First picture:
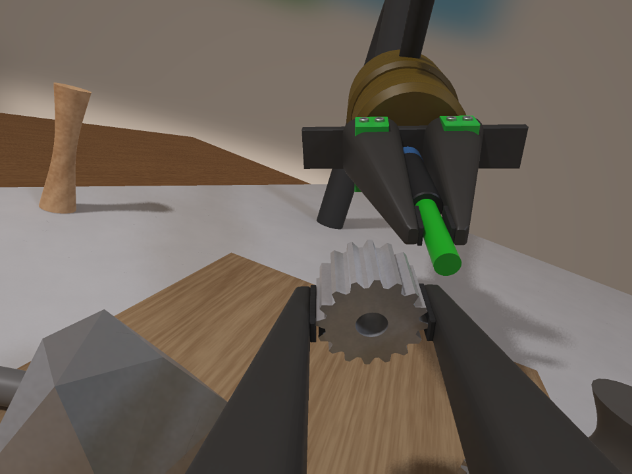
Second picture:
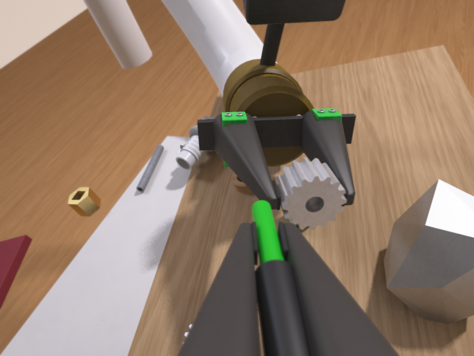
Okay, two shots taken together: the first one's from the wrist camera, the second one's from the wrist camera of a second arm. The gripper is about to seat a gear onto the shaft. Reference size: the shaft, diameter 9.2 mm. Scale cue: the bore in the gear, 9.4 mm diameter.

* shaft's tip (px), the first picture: (447, 264)
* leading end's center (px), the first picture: (365, 281)
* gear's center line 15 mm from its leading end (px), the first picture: (369, 312)
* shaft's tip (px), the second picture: (261, 208)
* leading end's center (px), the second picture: (314, 204)
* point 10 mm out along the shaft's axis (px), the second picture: (258, 196)
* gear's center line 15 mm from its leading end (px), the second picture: (306, 188)
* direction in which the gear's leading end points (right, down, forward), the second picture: [0.08, 0.49, -0.87]
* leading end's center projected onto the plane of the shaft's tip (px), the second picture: (317, 211)
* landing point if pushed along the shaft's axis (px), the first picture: (364, 271)

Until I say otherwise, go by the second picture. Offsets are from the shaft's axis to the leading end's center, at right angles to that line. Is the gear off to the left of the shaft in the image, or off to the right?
It's off to the right.

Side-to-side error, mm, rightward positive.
25 mm

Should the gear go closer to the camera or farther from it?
Closer

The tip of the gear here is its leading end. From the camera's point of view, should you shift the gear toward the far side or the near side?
The near side

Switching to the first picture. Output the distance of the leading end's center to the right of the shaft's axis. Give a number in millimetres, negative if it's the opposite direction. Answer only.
-27
